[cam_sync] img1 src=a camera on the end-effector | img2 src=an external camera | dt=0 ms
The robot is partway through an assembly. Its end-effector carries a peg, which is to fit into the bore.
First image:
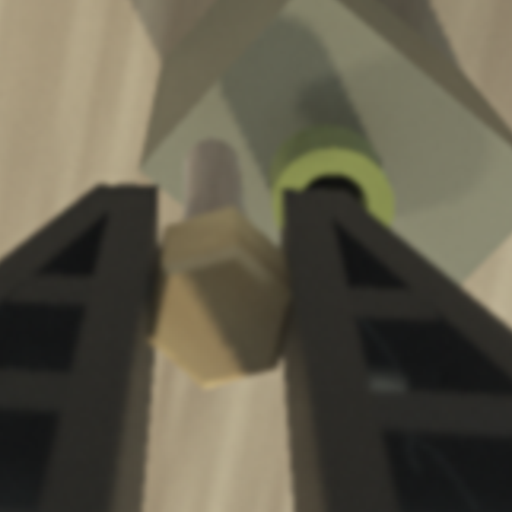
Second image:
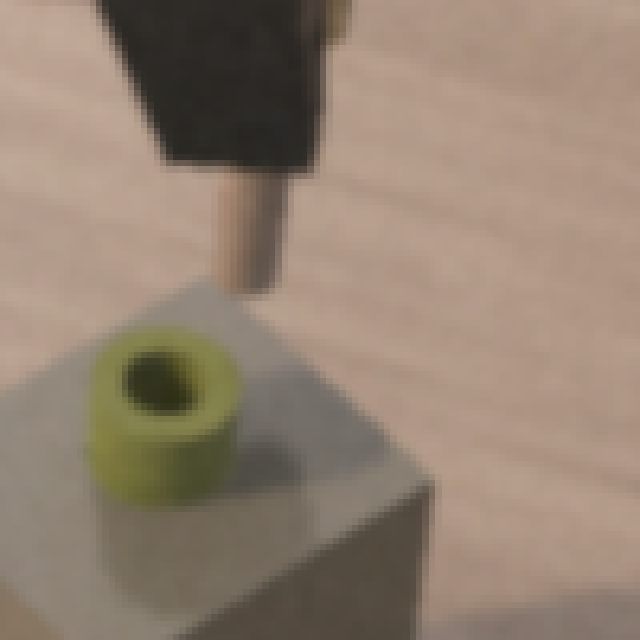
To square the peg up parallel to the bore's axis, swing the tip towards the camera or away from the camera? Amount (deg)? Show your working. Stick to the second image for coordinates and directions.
If it were straight, the peg would be seen about 44° from end-on
It's seen about 42° from end-on
Its rear end leans 44 - 42 = 2° towards the camera, so its tip points away from the camera
Final answer: towards, 2°

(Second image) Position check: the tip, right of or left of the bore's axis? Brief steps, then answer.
Tip at [243, 278], bore at [165, 382]
Gap along the axis ≈ 0.2 mm
Pushed straight in, it lands at [243, 280]
Its miss has a component of 70.1 px right
Scale that way ≈ 15.8 px/mm
Offset = 70.1 / 15.8 = 4.4 mm
Final answer: right

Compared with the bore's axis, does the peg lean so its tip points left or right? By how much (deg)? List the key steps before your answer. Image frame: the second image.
Tip at [243, 278]
10 mm back along its center line: [256, 170]
If it were straight, that would be at [253, 167]
The difference has a component of 3.7 px right
At about 16.03 px/mm, that's 3.7 / 16.03 = 0.2 mm
Its rear end leans asin(0.2 / 10) = 1° that way, so its tip points left
Final answer: left, 1°

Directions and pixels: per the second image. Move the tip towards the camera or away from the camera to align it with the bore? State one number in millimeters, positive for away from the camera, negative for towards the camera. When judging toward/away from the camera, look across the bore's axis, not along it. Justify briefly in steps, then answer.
The second image: tip at [243, 278], bore at [165, 382]
The first image: tip at [212, 163], bore at [333, 206]
Let g be the gap along the axis, d the offset away from the second image's camera, and s the offset to the right in the second image
s ≈ 4.4 mm
In the second image it looks 6.9 mm out along the axis: 0.68 g + 0.74 d - 0.01 s = 6.9
In the first image it looks -8.5 mm across the axis (right is positive): -0.99 d + 0.15 s = -8.5
Solving: g = 0.1 mm, d = 9.3 mm
Final answer: -9.3

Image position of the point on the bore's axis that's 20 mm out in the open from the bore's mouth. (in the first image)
[361, 315]

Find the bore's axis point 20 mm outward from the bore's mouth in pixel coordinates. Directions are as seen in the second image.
[181, 156]

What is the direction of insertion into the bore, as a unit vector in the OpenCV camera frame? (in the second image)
[-0.05, 0.59, 0.81]

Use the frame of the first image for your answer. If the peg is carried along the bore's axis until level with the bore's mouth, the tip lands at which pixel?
[212, 162]

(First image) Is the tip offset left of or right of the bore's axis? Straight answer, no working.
left

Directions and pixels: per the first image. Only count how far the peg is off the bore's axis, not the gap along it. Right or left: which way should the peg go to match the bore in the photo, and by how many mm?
Right, 9.2 mm
